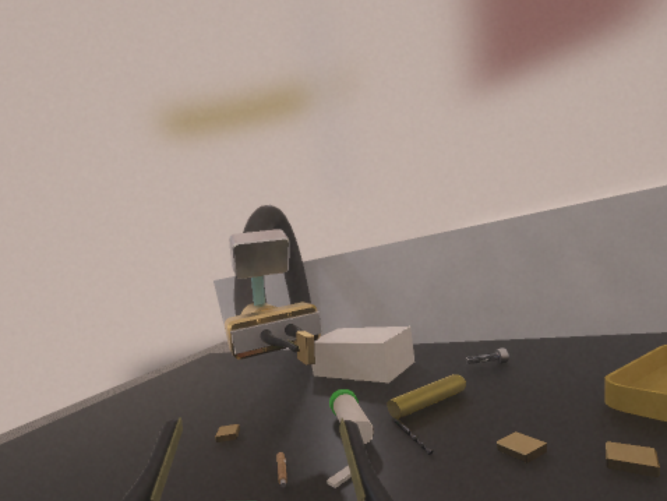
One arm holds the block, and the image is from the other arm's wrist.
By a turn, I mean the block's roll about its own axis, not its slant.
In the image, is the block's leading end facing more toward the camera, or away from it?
toward

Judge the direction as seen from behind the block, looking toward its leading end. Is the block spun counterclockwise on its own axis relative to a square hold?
yes

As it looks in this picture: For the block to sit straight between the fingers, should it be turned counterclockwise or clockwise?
counterclockwise
